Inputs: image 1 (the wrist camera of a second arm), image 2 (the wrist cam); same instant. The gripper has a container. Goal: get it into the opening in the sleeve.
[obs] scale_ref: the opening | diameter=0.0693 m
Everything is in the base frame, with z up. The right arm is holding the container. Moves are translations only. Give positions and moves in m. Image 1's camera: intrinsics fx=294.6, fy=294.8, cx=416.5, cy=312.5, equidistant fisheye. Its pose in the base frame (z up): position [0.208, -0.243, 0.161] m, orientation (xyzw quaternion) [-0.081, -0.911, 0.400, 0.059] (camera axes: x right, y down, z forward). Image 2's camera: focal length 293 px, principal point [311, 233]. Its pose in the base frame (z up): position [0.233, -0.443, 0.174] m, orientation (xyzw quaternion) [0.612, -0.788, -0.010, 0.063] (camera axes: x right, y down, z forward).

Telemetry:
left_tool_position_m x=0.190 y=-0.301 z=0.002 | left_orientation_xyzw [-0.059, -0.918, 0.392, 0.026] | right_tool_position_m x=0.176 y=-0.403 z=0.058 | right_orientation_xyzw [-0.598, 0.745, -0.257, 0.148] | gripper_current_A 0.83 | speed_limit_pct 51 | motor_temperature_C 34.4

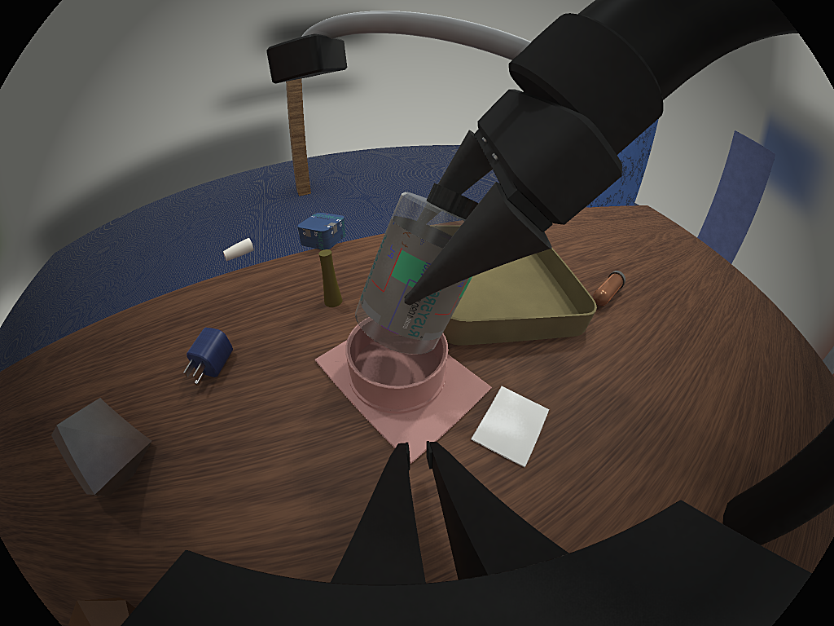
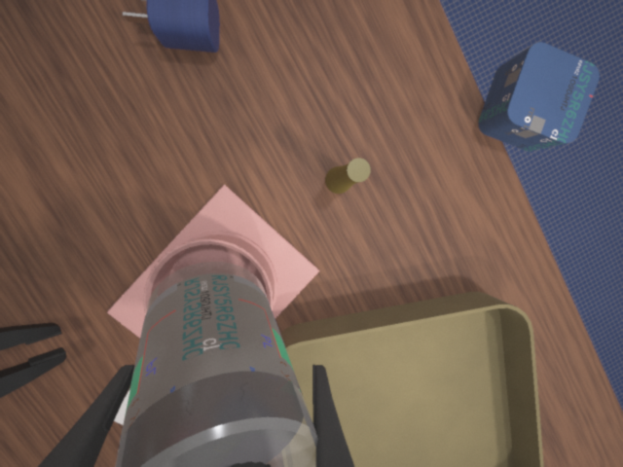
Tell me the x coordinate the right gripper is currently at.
0.176
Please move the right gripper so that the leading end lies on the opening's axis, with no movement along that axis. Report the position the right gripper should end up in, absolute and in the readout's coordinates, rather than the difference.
x=0.176 y=-0.399 z=0.058
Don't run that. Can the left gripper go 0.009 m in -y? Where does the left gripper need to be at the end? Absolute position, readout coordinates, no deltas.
x=0.190 y=-0.310 z=0.002
